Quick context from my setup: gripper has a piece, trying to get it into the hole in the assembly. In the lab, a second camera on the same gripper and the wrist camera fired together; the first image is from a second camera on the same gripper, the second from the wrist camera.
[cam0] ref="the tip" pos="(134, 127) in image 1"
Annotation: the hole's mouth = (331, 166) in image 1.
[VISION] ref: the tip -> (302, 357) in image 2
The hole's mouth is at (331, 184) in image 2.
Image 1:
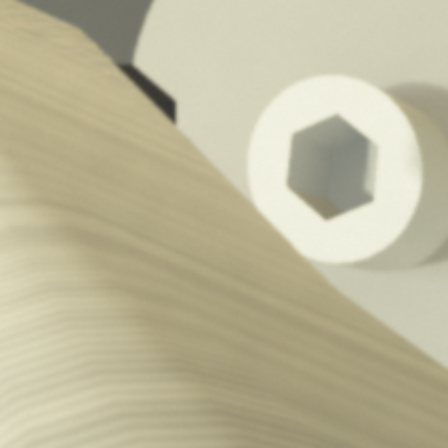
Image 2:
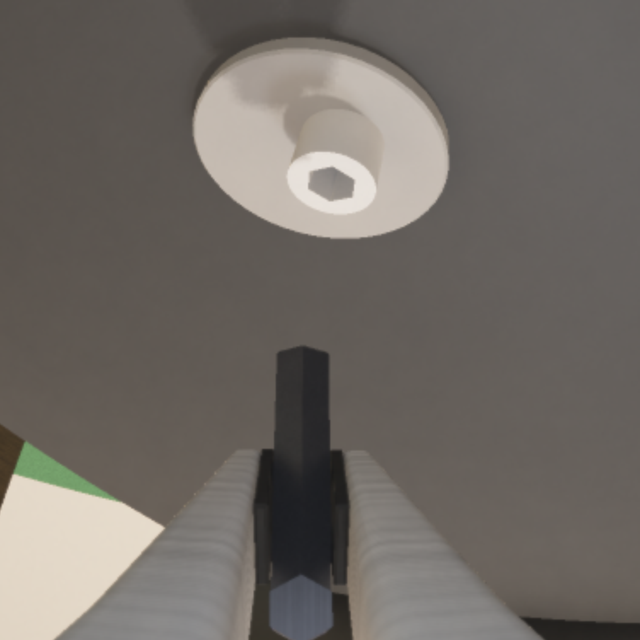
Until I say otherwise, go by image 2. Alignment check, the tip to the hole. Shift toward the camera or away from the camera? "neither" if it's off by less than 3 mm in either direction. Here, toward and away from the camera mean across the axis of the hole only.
neither
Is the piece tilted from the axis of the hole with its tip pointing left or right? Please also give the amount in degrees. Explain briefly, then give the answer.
Tip at (302, 357)
30 mm back along its center line: (301, 534)
If it were straight, that would be at (260, 530)
The difference has a component of 40.4 px right
At about 6.64 px/mm, that's 40.4 / 6.64 = 6.1 mm
Its tail end leans asin(6.1 / 30) = 12° that way, so its tip points left
Answer: 12 degrees left
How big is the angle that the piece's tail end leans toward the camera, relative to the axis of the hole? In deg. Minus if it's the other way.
+2
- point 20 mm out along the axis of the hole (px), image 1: (251, 137)
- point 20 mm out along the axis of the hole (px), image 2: (310, 263)
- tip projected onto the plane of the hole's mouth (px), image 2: (344, 188)
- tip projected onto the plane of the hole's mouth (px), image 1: (313, 185)
